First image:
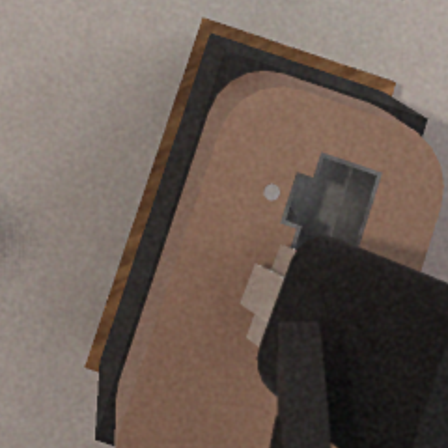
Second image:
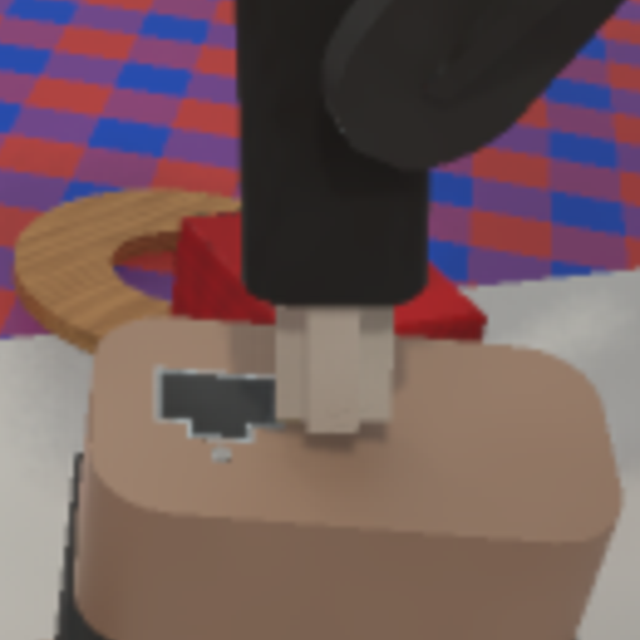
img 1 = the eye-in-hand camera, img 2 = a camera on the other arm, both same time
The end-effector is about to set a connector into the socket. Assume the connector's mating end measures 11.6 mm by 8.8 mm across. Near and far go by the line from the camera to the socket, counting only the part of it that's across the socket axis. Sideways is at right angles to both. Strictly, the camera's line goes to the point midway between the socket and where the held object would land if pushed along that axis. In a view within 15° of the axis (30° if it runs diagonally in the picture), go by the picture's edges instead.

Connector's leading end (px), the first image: (286, 299)
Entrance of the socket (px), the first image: (335, 213)
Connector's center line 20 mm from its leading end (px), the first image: (341, 332)
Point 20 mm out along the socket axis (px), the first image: (363, 250)
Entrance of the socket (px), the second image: (219, 398)
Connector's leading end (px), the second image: (333, 404)
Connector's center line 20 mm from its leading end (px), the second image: (335, 229)
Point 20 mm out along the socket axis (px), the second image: (243, 244)
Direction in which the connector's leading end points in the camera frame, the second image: [0.12, 0.83, 0.54]
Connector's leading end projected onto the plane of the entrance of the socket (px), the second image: (328, 428)
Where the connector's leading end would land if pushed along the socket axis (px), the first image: (283, 292)
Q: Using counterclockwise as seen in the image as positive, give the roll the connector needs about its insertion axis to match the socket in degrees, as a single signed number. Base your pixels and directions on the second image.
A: 4.7
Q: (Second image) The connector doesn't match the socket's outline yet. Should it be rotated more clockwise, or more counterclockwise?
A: It should be rotated more counterclockwise.
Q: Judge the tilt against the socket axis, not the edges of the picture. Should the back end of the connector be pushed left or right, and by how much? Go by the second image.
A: Right, 9.0°
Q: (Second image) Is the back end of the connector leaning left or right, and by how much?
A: Left, 9.0°
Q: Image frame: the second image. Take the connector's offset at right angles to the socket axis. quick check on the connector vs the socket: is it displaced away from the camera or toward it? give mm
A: toward the camera, 1.3 mm
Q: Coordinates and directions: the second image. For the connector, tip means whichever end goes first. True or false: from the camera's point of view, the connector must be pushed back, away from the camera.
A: True
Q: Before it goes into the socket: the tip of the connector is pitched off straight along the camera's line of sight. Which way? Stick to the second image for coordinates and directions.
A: Toward the lens
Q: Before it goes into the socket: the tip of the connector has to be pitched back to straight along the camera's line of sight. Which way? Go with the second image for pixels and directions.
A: Away from the lens
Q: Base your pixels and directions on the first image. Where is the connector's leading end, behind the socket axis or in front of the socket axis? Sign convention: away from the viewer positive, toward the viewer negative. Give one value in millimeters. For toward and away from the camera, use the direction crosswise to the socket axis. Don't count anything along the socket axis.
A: 4.9
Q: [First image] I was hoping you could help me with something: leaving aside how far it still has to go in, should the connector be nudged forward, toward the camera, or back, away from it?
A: forward
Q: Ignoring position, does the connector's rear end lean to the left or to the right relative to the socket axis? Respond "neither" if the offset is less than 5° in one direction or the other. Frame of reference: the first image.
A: Right
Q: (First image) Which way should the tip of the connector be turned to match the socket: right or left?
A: Right
